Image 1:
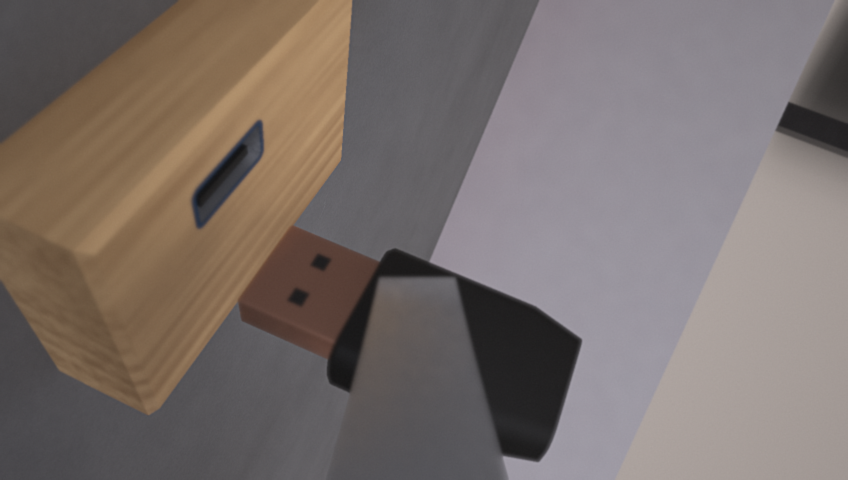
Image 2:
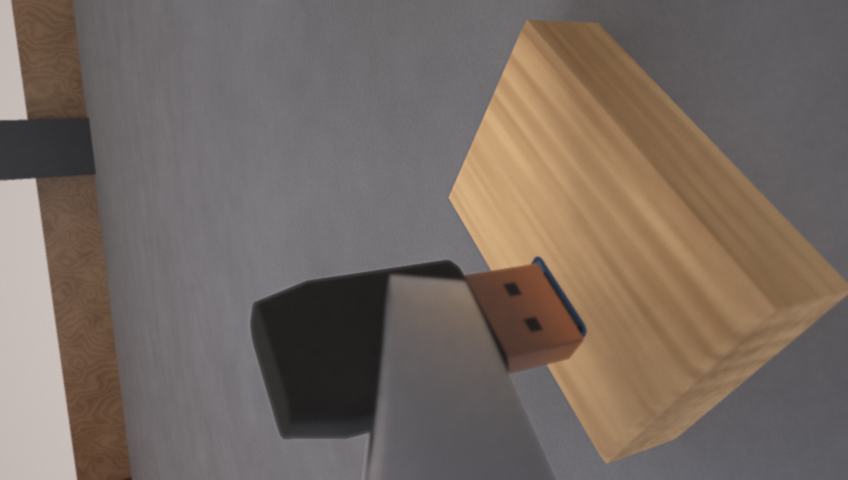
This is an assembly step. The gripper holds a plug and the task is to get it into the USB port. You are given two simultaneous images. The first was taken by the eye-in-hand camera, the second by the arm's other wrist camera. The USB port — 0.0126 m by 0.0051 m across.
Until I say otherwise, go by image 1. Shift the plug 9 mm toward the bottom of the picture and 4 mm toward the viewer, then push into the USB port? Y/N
No. That move goes the wrong way. Shift the plug 9 mm toward the top of the picture and 4 mm toward the viewer. Then slide it straight in.
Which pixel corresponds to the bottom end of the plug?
[266, 271]
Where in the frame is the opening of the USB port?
[230, 173]
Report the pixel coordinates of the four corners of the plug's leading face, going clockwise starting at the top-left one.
[291, 223], [292, 245], [239, 321], [236, 300]
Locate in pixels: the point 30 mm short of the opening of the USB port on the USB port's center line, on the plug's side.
[474, 279]
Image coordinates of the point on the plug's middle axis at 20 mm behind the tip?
[424, 339]
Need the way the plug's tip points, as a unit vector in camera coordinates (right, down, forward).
[-0.92, -0.38, 0.14]
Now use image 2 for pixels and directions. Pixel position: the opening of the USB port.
[552, 304]
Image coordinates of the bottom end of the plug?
[553, 309]
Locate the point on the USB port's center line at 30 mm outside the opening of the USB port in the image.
[359, 343]
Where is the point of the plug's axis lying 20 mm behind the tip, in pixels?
[410, 339]
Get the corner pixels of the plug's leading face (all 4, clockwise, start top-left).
[537, 262], [585, 339], [569, 359], [524, 283]
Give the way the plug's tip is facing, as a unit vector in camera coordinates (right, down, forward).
[0.89, -0.12, 0.45]
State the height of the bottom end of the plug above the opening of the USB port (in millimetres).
7 mm
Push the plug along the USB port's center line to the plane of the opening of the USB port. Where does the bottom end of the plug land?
[597, 300]
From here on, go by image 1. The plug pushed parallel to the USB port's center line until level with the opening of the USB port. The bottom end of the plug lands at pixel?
[210, 246]
